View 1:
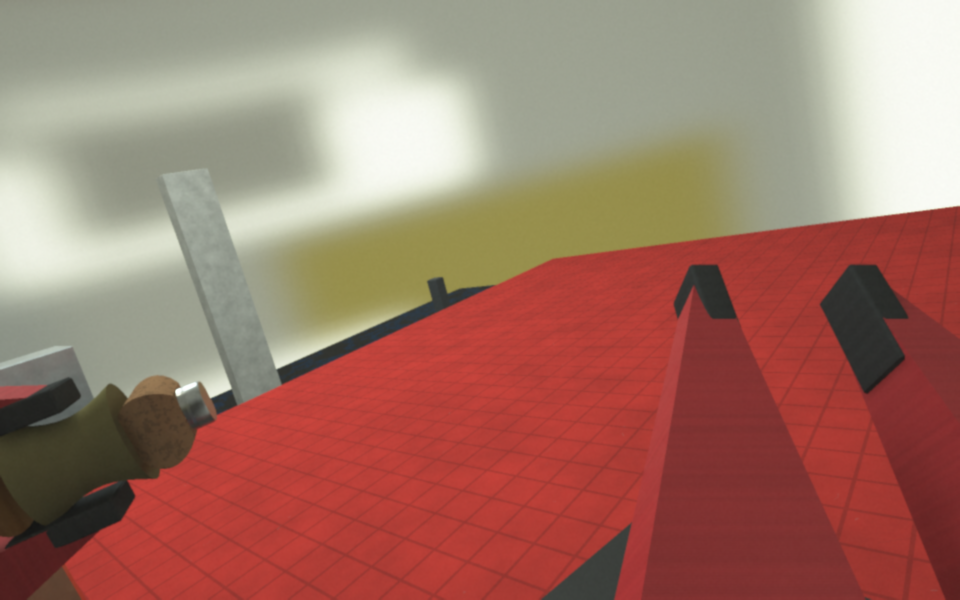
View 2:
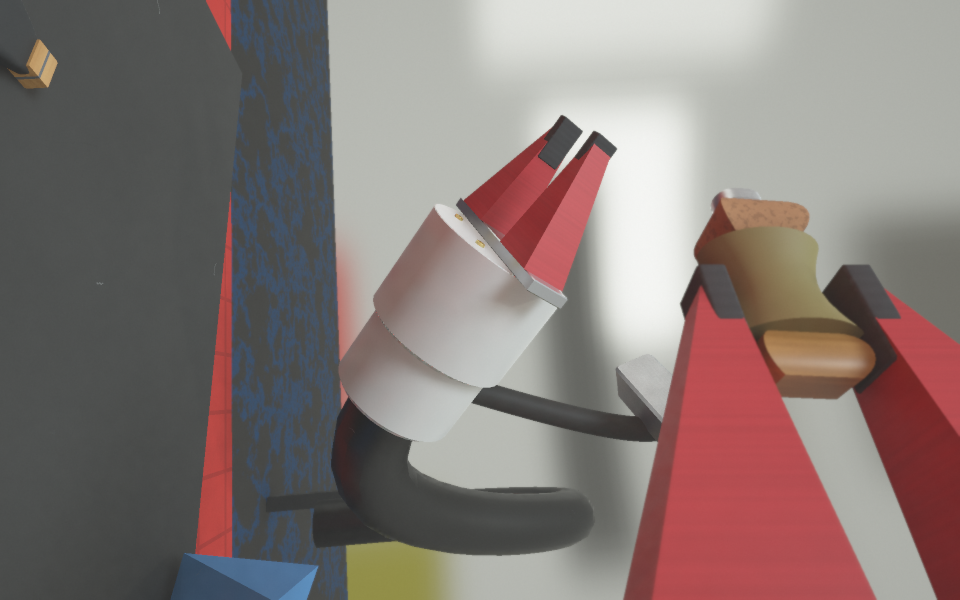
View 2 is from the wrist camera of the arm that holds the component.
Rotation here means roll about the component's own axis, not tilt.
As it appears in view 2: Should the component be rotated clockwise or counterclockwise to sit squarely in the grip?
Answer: counterclockwise
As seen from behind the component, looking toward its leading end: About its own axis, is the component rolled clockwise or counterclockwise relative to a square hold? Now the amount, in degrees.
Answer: clockwise, 5°
